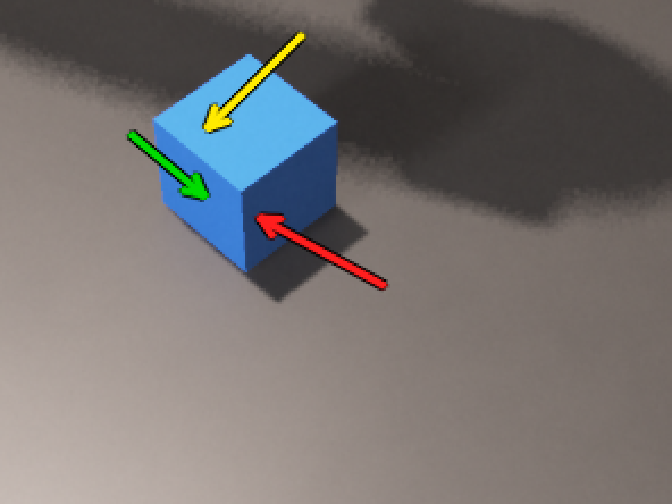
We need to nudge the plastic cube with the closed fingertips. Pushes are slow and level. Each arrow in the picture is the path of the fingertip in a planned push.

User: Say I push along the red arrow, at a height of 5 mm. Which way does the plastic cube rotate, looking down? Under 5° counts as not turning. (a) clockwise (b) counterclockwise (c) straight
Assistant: a
